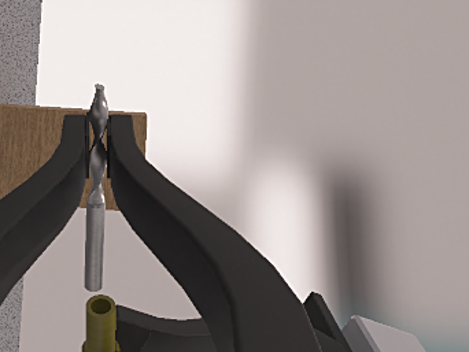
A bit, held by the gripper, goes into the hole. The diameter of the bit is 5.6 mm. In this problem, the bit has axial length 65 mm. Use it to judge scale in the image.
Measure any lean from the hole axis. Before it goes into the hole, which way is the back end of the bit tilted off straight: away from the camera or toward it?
The back end is tilted 5° away from the camera.
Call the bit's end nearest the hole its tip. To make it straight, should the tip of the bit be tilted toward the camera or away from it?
The tip should be tilted 5° away from the camera.
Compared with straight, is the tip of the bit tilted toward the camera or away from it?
The tip is tilted 5° toward the camera.
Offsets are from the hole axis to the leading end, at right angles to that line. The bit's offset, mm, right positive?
-2.4 mm
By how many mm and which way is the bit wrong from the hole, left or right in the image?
2.4 mm left
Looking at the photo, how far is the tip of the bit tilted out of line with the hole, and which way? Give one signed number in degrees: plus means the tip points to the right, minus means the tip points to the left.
-2°
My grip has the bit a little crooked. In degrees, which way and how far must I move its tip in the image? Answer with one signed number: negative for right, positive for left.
-2°
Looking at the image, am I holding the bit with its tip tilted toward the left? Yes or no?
Yes
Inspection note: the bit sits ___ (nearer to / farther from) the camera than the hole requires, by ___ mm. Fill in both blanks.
Nearer to, 2.3 mm
